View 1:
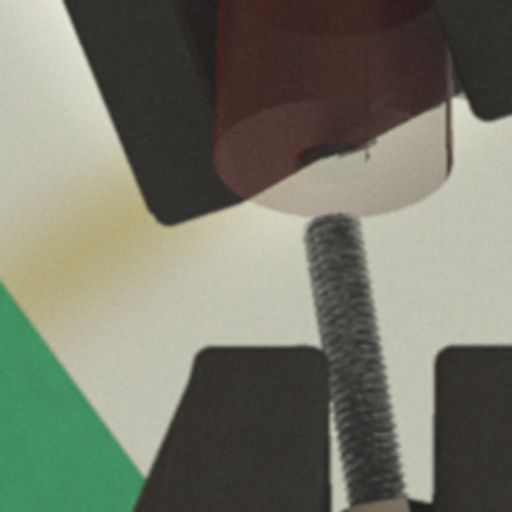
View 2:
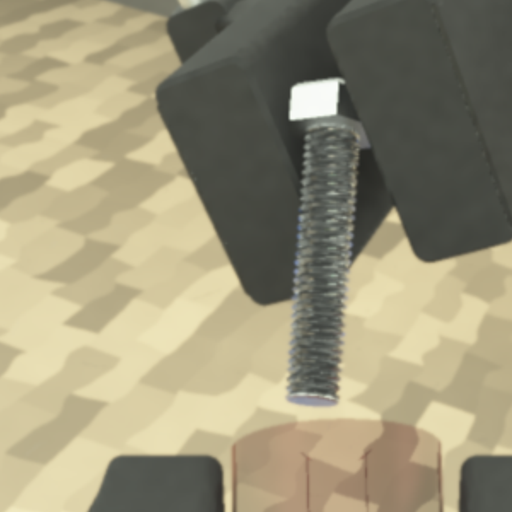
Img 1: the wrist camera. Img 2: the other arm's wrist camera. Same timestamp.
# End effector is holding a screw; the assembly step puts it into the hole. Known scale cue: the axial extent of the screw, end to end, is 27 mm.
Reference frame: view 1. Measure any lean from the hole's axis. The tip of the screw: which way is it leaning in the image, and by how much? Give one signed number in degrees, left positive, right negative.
9°

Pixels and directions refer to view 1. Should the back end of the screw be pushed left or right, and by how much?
Left, 9°

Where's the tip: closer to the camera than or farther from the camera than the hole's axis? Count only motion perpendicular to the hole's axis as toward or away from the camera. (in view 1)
farther

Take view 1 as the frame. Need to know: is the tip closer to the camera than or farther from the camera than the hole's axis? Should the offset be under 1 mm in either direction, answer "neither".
farther

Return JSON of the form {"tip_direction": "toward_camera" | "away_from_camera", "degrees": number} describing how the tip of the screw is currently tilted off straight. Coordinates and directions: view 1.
{"tip_direction": "toward_camera", "degrees": 3}
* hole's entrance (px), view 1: [333, 163]
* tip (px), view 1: [331, 225]
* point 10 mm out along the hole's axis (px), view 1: [333, 279]
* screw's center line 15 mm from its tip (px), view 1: [360, 401]
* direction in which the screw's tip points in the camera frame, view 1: [-0.16, -0.96, 0.25]
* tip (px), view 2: [312, 402]
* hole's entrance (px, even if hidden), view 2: [336, 450]
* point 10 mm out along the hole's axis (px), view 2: [333, 344]
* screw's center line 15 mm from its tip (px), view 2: [325, 234]
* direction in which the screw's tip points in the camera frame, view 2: [-0.08, 1.00, -0.04]
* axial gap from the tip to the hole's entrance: 4 mm
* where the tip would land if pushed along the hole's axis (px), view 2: [313, 441]
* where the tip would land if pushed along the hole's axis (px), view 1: [331, 185]
